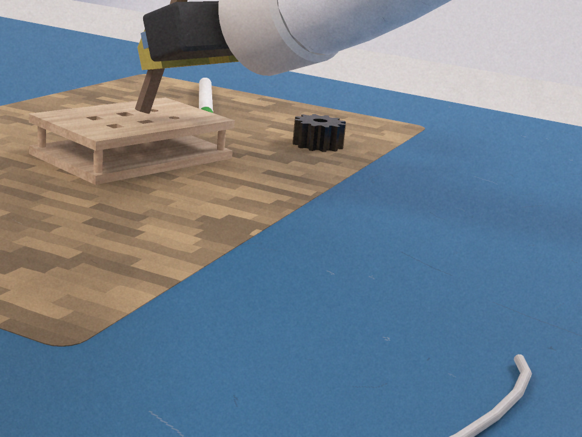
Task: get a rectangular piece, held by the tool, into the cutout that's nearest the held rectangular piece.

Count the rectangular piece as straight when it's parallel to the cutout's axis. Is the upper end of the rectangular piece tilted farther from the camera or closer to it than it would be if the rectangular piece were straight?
farther
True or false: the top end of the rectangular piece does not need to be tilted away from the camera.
True
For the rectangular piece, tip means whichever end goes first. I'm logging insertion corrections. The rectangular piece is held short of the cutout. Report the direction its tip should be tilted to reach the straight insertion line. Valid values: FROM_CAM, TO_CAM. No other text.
FROM_CAM
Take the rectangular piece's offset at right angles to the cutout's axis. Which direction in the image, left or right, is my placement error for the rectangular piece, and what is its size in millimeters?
Left, 2.3 mm
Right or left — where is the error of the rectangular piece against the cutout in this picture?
Left
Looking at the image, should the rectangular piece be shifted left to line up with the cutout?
No
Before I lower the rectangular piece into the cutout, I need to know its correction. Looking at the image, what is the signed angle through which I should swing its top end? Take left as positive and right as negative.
16°
